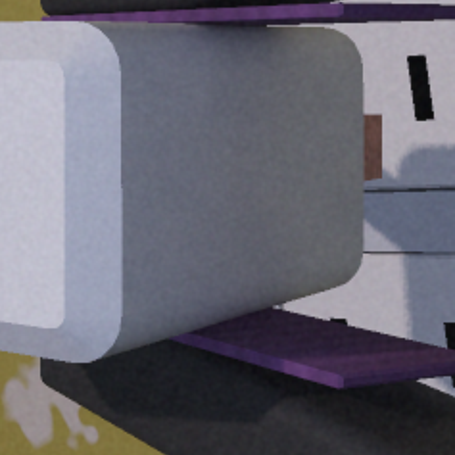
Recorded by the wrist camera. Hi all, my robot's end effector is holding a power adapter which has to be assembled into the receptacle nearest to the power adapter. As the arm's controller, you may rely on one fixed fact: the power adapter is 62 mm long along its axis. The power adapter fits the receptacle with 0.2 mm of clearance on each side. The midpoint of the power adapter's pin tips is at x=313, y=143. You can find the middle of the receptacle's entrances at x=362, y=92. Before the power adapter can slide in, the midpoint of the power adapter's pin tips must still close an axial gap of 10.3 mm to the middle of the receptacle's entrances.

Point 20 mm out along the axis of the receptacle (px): x=265, y=115
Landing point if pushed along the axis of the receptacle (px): x=361, y=129

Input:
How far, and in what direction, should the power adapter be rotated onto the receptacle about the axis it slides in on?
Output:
6 degrees counterclockwise

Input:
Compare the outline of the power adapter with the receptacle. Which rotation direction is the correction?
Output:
Counterclockwise

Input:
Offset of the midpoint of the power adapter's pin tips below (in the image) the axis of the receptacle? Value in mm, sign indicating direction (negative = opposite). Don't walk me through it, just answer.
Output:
+4

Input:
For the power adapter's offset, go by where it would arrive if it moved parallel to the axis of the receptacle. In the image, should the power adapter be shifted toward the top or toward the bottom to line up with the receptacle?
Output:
Toward the top

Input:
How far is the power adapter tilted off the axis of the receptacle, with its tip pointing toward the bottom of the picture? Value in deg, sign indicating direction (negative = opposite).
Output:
+4

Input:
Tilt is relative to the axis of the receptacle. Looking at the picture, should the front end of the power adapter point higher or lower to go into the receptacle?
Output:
higher

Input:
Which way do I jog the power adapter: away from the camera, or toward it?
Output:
toward

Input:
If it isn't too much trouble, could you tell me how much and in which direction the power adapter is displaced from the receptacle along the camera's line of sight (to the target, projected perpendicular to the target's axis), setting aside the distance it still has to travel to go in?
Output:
1 mm away from the camera

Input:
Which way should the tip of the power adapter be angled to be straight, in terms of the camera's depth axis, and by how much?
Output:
Toward the camera, 6°

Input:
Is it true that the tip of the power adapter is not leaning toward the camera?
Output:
Yes
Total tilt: 7 deg
